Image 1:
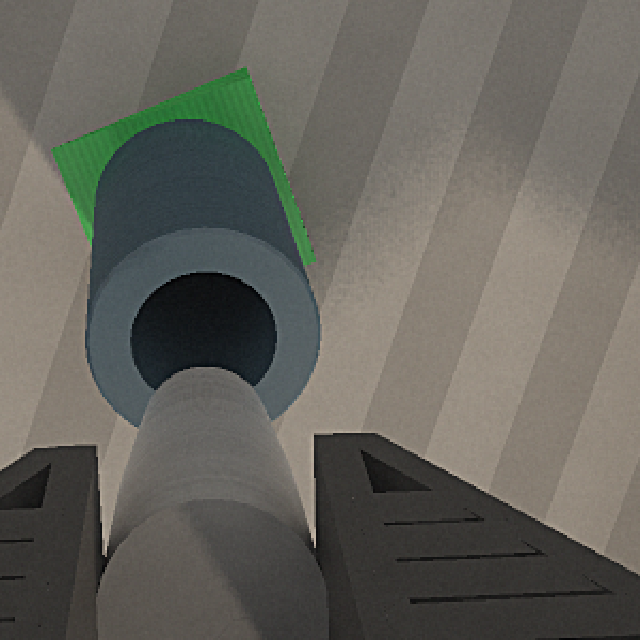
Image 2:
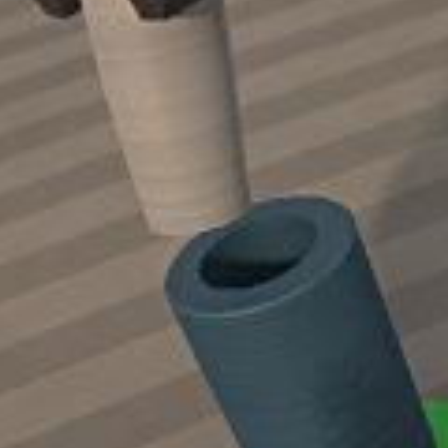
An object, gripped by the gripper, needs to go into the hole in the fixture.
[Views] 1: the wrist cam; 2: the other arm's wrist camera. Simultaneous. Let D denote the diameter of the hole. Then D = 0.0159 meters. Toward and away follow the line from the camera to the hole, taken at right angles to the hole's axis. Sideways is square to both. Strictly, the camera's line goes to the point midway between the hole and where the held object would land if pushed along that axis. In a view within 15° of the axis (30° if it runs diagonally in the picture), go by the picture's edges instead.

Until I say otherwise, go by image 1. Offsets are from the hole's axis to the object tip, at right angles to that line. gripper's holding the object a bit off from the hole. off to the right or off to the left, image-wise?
to the left

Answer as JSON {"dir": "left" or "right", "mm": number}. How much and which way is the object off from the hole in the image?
{"dir": "left", "mm": 1.0}

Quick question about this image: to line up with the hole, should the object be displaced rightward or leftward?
It should be displaced rightward.

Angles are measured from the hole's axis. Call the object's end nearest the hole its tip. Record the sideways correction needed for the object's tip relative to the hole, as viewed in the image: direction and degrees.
Left, 2°

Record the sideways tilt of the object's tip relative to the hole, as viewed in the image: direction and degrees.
Right, 2°

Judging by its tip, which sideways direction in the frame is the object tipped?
Right

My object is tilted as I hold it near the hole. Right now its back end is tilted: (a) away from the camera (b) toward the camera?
b

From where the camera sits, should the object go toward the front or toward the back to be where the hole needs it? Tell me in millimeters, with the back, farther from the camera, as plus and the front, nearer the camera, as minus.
-5.0 mm

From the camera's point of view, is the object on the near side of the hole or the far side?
The far side.

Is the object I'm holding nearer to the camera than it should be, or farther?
It's farther than it should be.
